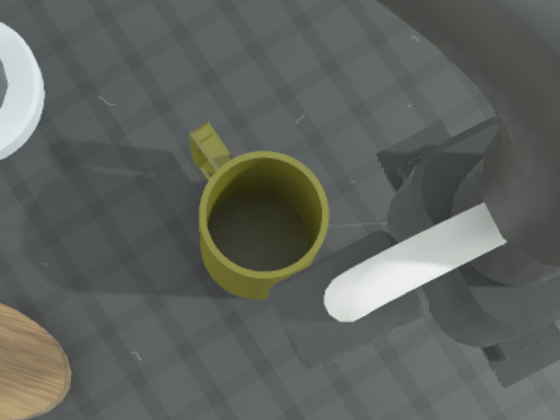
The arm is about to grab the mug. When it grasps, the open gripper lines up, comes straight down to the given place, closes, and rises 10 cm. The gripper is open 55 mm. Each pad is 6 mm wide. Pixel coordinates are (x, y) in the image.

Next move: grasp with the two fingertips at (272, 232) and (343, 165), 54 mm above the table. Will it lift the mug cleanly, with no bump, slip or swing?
Yes
